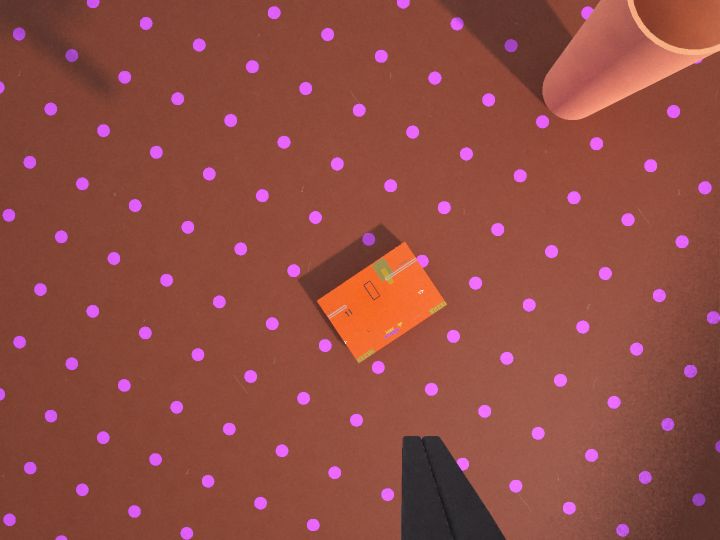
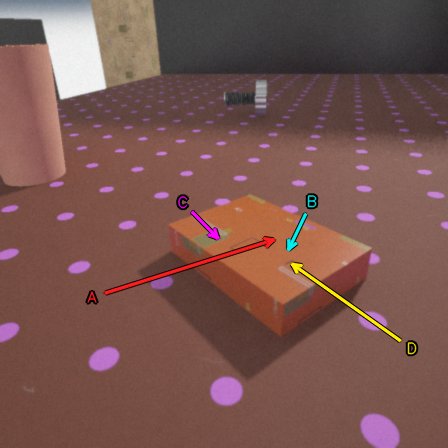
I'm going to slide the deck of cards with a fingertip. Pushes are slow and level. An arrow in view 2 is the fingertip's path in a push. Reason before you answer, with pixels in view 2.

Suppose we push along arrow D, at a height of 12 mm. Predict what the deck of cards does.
Center of mass: (262, 249)
Path: (399, 340) to (292, 264)
Looking along the push, its line passes 1 mm right of the center of mass.
That leaves almost no lever to turn it.
Answer: It slides along with almost no turn.
